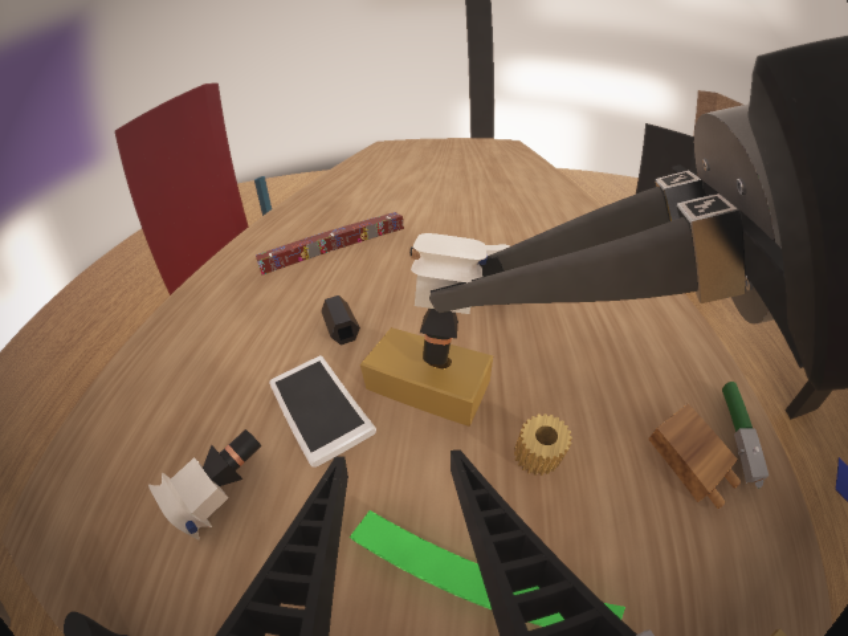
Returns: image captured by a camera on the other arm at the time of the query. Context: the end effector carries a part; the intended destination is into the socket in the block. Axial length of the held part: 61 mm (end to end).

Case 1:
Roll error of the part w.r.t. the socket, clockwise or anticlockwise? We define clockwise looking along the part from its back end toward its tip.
Anticlockwise
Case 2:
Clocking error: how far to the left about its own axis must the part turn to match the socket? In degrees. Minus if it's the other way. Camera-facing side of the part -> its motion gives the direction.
18
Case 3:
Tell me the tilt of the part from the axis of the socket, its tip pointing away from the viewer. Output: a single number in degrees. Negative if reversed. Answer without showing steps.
-7
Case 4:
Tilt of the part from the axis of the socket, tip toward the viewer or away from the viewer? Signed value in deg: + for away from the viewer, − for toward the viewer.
-7
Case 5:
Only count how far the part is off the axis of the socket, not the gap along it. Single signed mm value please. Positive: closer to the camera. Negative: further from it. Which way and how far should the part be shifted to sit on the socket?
-3.7
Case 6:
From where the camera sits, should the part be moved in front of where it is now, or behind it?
behind
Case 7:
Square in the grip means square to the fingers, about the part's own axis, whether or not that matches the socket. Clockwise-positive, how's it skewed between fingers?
-17°
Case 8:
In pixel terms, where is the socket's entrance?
[438, 360]
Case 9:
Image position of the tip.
[434, 359]
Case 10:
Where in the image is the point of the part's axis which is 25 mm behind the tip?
[440, 318]
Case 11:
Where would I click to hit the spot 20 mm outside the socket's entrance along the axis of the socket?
[438, 332]
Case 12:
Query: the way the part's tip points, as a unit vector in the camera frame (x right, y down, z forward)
[-0.09, 0.88, 0.47]
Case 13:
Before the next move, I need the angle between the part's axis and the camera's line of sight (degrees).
52
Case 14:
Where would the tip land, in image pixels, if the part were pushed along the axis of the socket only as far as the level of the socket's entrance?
[435, 365]
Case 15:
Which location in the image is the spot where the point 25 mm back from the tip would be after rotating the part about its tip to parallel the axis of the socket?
[433, 321]
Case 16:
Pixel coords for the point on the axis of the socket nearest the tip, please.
[438, 354]
